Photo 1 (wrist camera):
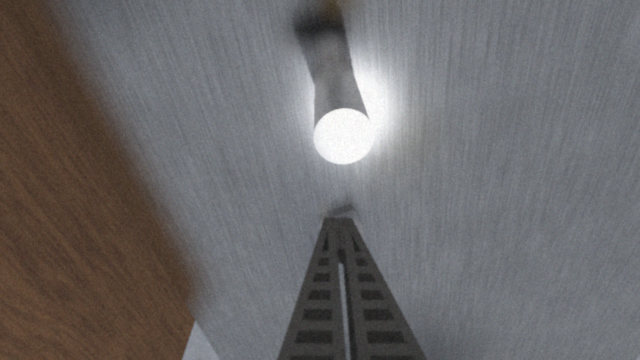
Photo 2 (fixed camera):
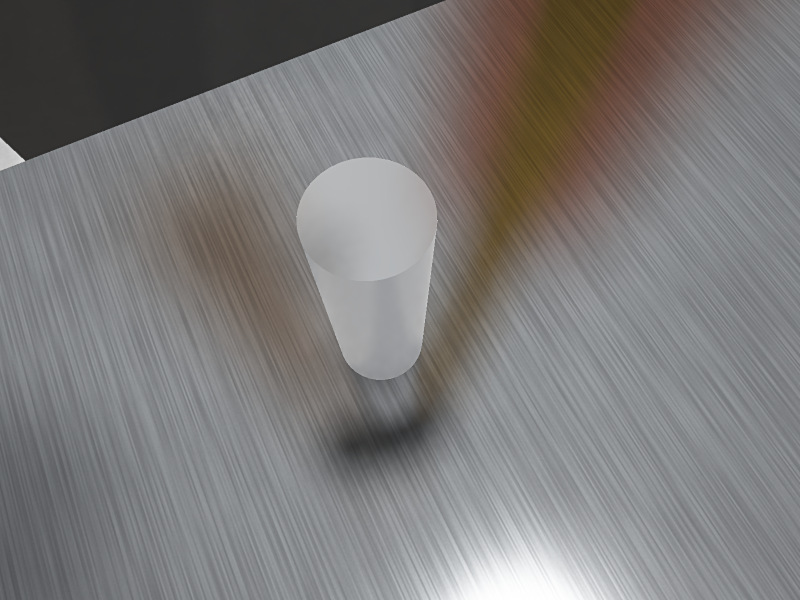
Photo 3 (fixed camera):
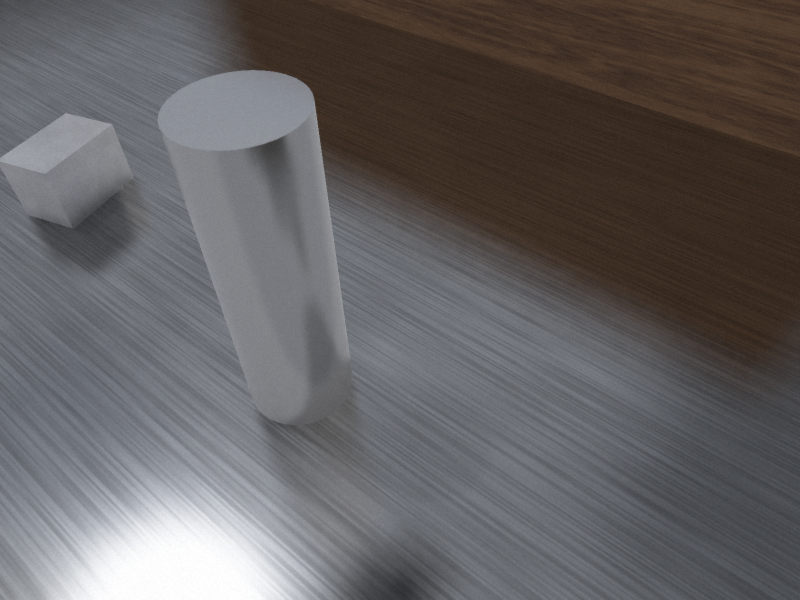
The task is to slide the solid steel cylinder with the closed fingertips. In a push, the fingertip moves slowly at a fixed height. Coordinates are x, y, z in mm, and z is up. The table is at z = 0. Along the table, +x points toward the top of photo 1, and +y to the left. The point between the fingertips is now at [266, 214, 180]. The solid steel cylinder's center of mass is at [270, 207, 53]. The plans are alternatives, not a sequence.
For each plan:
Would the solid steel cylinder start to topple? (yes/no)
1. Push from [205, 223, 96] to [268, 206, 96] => yes
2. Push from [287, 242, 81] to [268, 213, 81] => yes
